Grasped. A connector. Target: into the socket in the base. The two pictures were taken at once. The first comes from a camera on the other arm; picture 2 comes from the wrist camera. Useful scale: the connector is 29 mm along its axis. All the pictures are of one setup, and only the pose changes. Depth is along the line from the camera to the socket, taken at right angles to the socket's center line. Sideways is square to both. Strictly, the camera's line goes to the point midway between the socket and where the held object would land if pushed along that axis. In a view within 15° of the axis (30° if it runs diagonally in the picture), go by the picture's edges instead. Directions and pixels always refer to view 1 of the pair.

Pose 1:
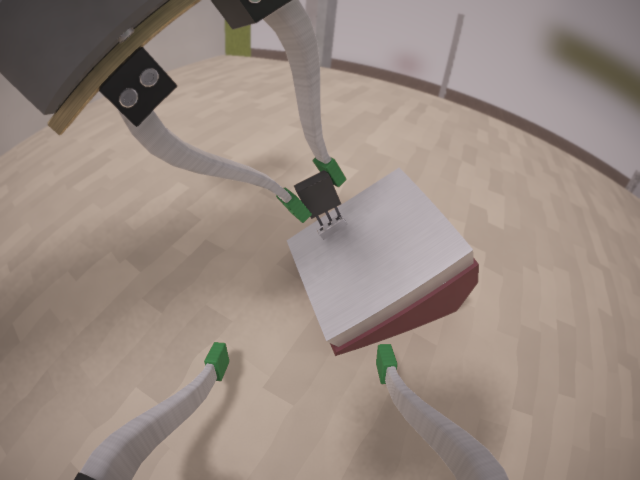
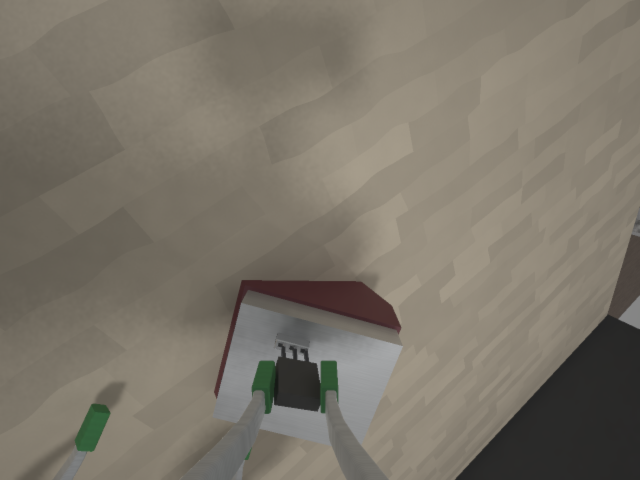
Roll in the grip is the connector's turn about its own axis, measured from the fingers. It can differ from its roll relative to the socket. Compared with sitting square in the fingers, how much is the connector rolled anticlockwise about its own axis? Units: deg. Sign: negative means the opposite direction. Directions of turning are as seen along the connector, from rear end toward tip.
-19

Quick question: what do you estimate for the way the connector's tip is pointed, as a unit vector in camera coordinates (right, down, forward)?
[0.32, 0.56, 0.77]

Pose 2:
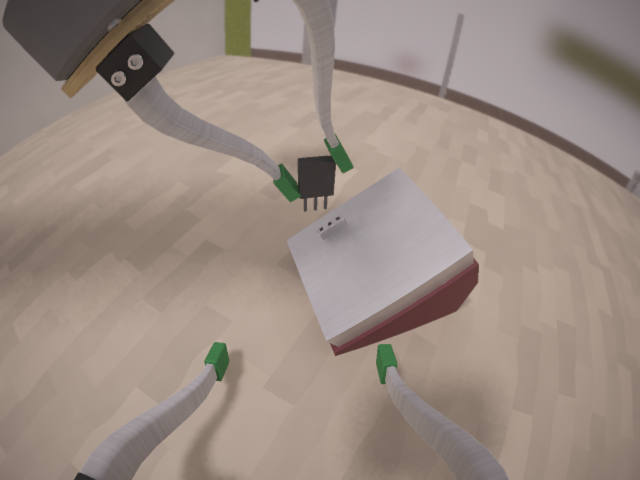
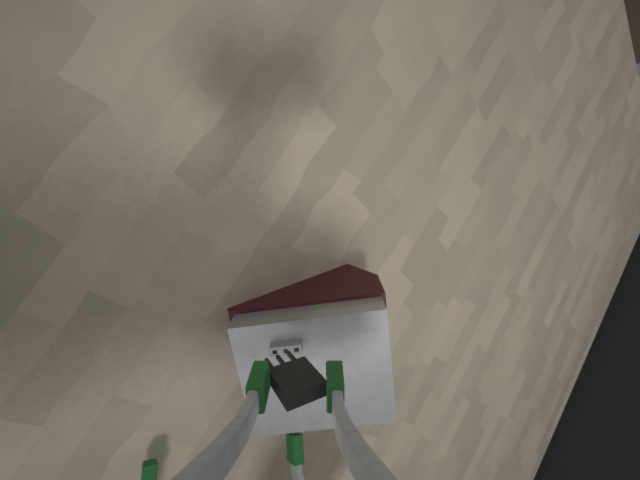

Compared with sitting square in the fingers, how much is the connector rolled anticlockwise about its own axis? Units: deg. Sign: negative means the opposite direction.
1

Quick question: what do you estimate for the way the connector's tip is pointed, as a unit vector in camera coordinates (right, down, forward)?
[-0.03, 0.69, 0.73]
